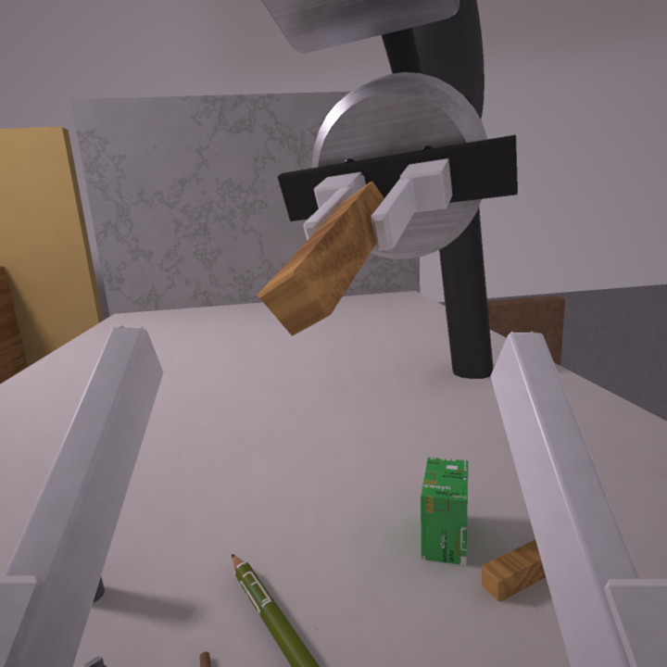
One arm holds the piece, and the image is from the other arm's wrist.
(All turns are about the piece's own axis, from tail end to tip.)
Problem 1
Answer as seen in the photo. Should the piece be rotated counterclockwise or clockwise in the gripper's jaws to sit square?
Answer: clockwise
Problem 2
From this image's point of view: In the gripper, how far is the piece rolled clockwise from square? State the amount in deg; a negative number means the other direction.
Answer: -26.0
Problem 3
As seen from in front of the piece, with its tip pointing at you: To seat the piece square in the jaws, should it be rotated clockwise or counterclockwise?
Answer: clockwise
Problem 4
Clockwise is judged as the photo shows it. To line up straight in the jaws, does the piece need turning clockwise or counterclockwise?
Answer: clockwise
